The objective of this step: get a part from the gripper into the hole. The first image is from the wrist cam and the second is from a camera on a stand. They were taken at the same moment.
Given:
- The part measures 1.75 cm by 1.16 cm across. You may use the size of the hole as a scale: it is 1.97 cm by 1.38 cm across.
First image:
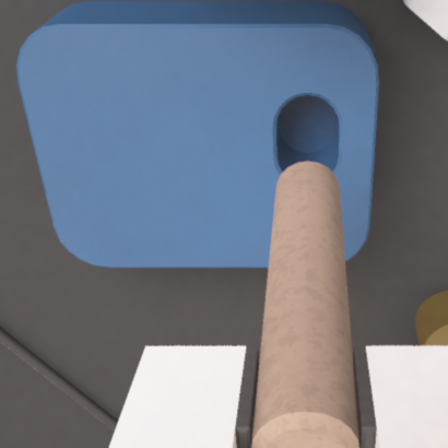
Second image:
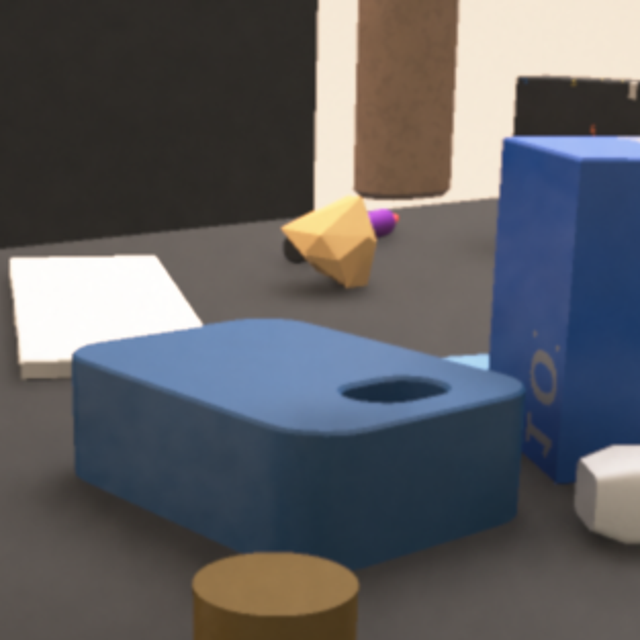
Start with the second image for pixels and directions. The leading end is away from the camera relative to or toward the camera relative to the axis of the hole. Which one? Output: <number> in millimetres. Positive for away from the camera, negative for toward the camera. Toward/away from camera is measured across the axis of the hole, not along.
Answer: 0.1
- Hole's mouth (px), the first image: (307, 143)
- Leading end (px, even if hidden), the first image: (307, 205)
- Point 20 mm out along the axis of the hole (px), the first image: (308, 179)
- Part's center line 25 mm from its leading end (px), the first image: (307, 273)
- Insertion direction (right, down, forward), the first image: [0.00, -0.63, 0.77]
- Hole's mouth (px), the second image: (394, 388)
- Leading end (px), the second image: (402, 196)
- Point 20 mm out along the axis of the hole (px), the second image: (399, 271)
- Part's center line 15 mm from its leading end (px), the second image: (405, 100)
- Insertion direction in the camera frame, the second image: [-0.02, 0.95, 0.32]
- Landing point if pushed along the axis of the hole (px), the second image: (394, 388)
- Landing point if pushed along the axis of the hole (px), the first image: (307, 143)
